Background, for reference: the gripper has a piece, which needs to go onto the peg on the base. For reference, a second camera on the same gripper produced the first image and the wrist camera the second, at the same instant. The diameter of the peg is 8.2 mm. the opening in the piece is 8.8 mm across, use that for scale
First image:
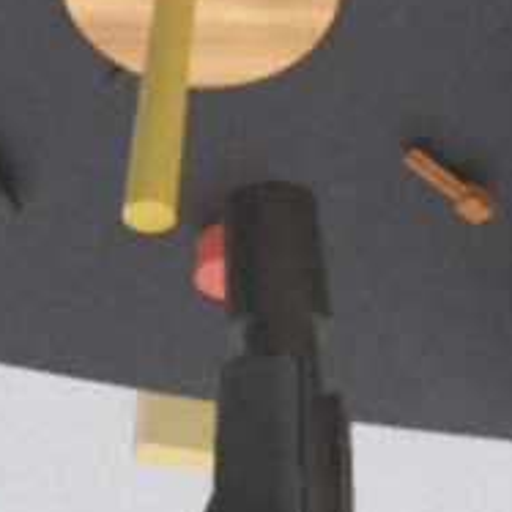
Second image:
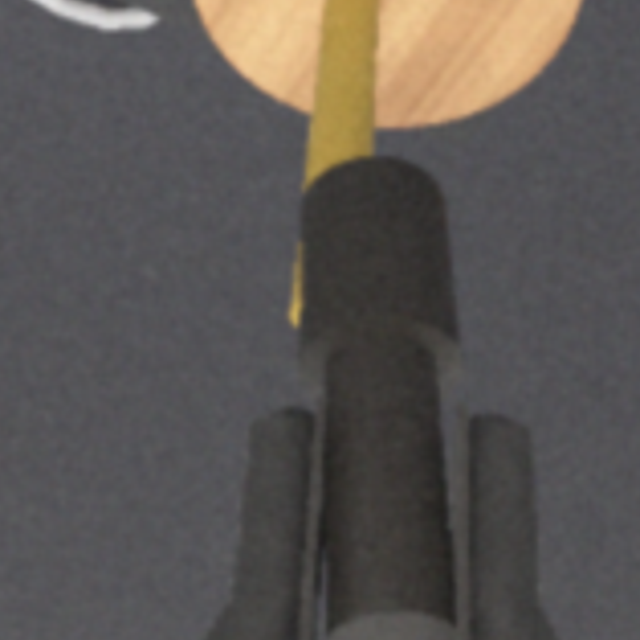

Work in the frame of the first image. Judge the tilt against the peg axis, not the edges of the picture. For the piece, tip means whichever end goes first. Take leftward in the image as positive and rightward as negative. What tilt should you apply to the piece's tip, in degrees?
-4°

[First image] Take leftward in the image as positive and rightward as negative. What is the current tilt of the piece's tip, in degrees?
4°

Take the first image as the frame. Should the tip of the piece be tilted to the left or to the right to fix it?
The tip should be tilted to the right.

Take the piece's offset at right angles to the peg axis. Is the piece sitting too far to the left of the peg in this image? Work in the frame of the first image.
No

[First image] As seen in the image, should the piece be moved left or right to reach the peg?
Left

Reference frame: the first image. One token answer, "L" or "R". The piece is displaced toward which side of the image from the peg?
R

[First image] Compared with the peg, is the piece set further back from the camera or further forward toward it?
Further forward

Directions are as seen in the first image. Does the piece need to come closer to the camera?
No.
